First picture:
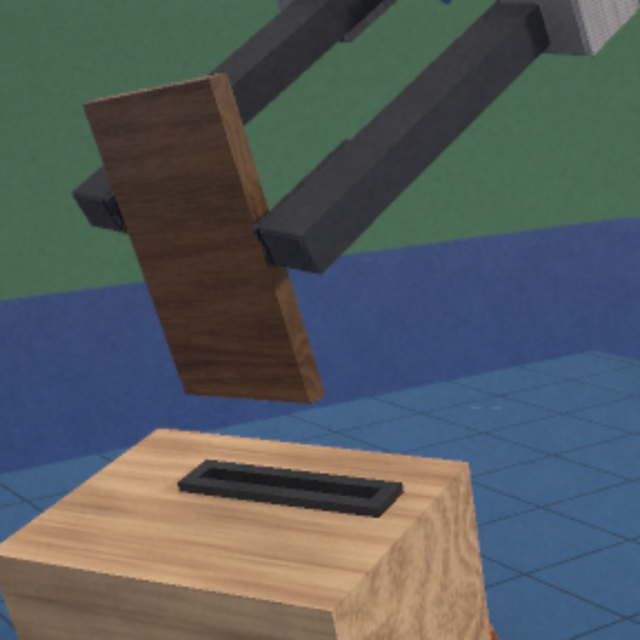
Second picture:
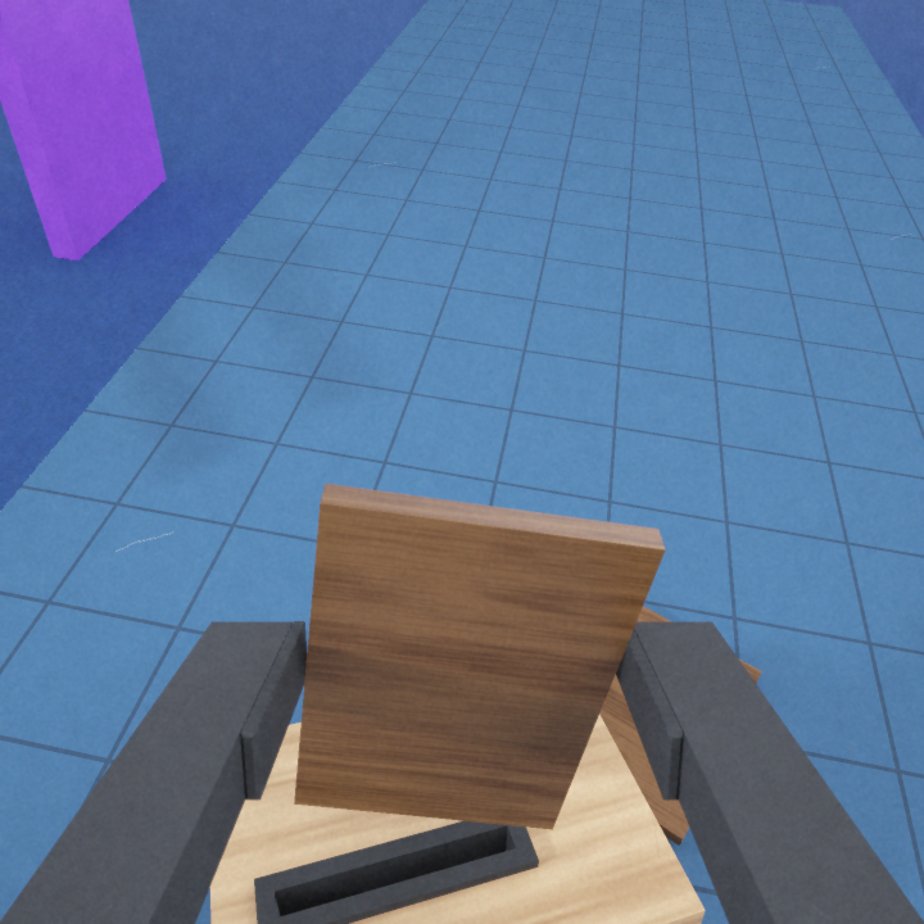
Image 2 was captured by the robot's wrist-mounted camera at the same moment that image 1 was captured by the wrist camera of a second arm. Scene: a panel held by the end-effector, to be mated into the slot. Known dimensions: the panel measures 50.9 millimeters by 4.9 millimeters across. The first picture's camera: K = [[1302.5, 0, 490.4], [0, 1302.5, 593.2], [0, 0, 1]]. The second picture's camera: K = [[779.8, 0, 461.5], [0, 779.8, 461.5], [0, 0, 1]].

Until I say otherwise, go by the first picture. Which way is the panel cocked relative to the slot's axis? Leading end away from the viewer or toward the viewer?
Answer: toward
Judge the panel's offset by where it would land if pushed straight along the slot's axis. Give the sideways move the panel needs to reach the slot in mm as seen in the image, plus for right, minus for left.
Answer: +3.9 mm
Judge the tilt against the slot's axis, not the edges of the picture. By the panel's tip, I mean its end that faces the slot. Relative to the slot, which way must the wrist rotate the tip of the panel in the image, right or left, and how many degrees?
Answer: Left, 6 degrees
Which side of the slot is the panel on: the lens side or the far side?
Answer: the far side
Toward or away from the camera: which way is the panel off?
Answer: Away from the camera
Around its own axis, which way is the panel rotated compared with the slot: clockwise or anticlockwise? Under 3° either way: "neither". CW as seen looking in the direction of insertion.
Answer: clockwise
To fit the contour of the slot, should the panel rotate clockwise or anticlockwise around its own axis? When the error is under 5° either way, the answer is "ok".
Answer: anticlockwise
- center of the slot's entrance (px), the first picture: [287, 482]
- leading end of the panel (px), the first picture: [252, 395]
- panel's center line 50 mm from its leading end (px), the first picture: [184, 192]
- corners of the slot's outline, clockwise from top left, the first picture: [198, 477], [210, 467], [381, 488], [370, 498]
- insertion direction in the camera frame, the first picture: [0.10, 0.84, 0.54]
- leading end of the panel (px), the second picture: [425, 806]
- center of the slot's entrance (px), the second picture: [397, 869]
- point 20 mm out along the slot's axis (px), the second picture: [393, 815]
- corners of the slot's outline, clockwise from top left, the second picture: [274, 891], [507, 825], [515, 848], [276, 917]
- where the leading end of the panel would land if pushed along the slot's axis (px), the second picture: [427, 868]
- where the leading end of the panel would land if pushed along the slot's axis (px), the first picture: [270, 477]
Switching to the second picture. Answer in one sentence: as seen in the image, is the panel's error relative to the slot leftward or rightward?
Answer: Its error is rightward.
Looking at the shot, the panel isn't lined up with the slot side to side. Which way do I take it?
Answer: Left
